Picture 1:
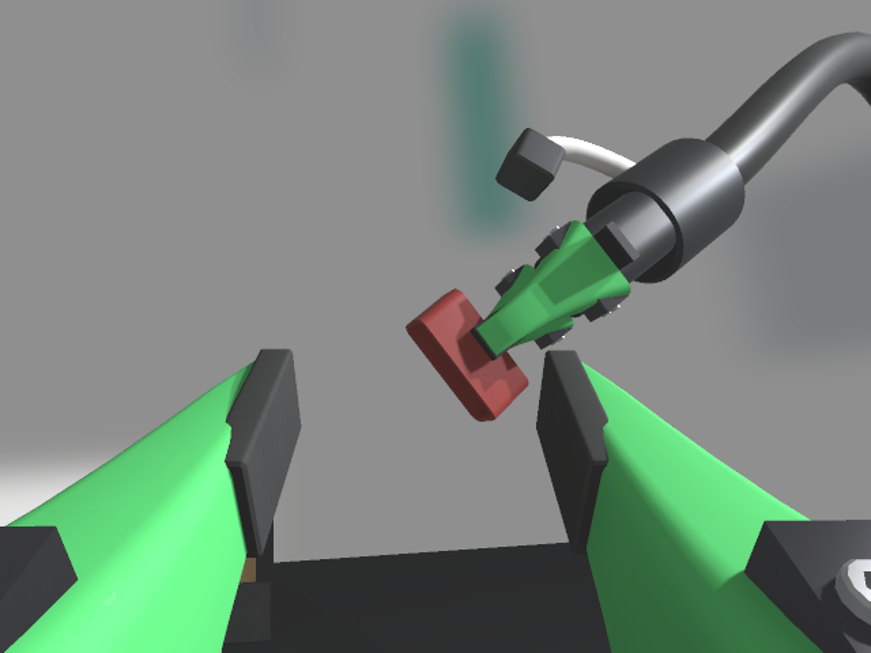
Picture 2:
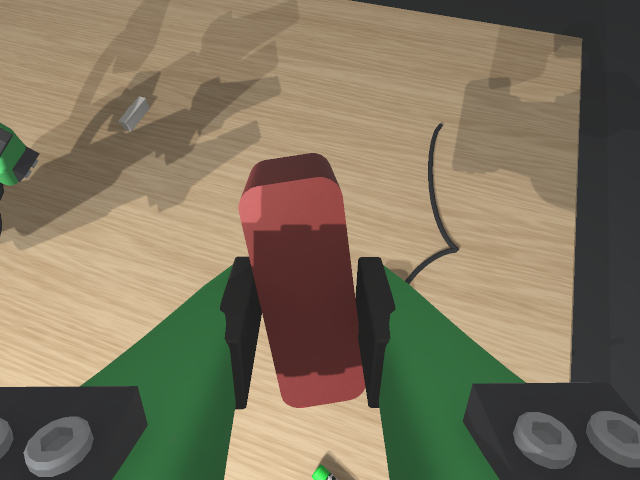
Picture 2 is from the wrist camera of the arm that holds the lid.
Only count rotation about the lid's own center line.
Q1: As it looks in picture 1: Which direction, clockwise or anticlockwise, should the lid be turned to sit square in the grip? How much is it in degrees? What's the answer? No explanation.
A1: 9° anticlockwise
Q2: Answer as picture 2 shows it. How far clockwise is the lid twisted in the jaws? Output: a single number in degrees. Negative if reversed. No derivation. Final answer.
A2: -9
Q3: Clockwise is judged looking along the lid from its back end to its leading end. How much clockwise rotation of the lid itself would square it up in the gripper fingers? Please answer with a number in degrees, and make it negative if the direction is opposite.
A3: 9
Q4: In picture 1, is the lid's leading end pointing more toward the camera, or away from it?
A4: Toward
